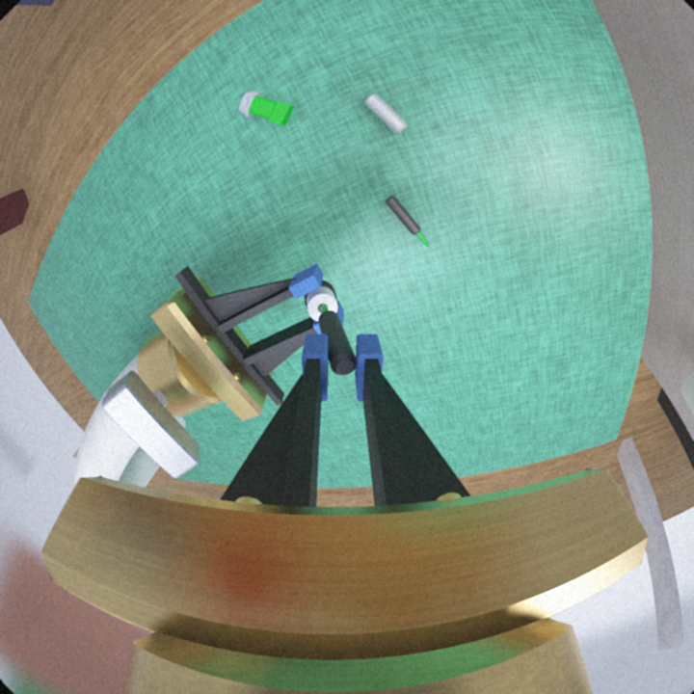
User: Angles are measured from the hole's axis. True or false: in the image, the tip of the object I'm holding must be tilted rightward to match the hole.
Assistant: True
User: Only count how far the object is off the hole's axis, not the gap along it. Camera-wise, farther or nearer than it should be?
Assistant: Nearer
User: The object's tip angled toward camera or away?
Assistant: toward
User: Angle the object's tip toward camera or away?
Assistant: away
